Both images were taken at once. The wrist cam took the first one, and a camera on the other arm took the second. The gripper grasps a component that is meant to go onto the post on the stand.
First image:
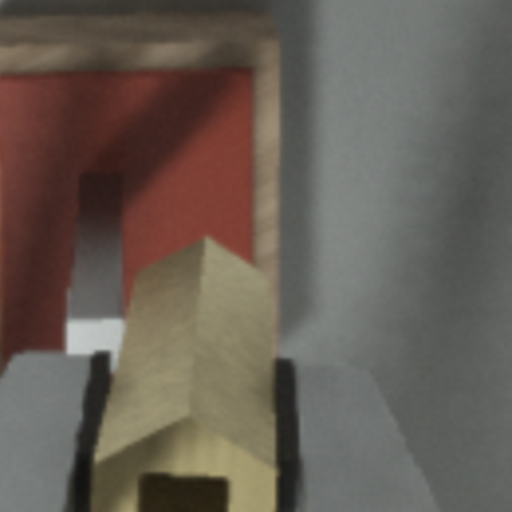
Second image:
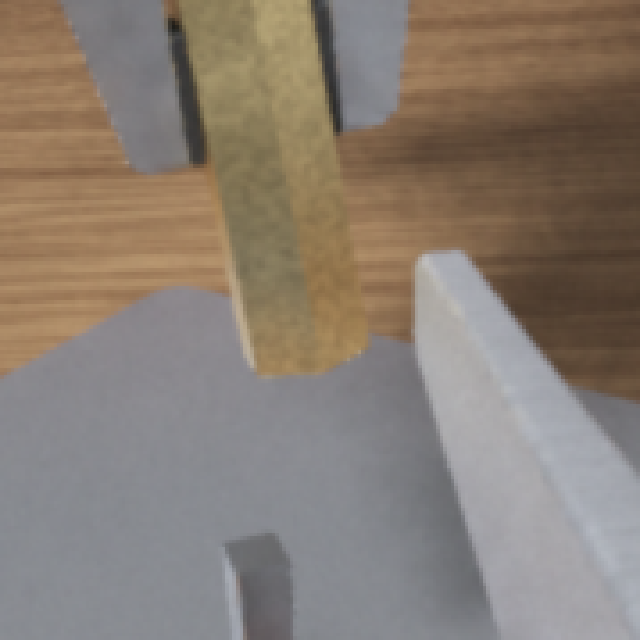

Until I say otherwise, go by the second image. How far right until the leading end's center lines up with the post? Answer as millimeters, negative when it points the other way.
-7.7

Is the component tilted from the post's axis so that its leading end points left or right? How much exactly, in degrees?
Right, 6 degrees

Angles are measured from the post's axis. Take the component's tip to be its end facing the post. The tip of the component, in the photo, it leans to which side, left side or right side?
right

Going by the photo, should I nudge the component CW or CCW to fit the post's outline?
Nudge it 3° CCW.

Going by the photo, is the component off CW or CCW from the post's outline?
It's off 3° CW.

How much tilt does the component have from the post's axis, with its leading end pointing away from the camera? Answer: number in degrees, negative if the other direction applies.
-6

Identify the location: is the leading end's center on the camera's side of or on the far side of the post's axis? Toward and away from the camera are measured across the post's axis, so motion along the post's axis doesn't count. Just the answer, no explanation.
Far side

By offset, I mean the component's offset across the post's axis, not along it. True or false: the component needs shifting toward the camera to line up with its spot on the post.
True

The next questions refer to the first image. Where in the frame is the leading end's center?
(201, 311)

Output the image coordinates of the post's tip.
(95, 346)

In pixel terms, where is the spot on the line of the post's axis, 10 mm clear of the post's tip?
(93, 393)

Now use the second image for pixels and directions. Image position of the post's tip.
(255, 552)

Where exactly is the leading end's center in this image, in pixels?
(306, 352)

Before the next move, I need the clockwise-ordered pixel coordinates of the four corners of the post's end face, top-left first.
(221, 543), (274, 531), (291, 562), (235, 575)

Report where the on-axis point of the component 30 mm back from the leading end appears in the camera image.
(257, 98)

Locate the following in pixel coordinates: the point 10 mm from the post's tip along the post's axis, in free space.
(248, 476)

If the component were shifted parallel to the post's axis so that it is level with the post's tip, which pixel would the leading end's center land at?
(316, 476)

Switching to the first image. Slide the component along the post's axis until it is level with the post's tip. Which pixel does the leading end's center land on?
(194, 240)

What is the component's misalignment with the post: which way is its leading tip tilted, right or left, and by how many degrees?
Right, 4 degrees

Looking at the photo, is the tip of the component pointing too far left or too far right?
It's pointing too far right.
